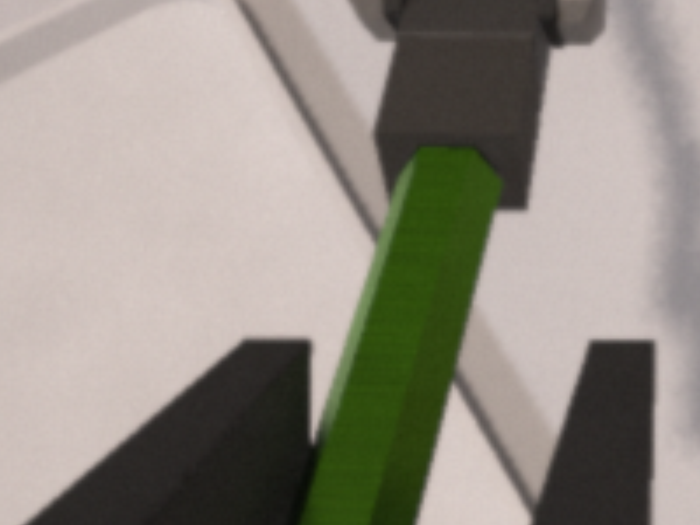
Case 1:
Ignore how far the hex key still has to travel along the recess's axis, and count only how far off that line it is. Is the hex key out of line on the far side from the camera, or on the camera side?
On the camera side, 6.3 mm.
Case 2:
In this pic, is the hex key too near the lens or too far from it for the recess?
Too near
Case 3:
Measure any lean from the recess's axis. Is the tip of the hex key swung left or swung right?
It's swung right.
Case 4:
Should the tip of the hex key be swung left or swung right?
It should be swung left.
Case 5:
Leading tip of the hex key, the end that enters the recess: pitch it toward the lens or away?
Toward the lens
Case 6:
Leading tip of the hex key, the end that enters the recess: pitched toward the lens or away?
Away
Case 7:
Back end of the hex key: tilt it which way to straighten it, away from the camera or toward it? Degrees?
Away from the camera, 5.6°
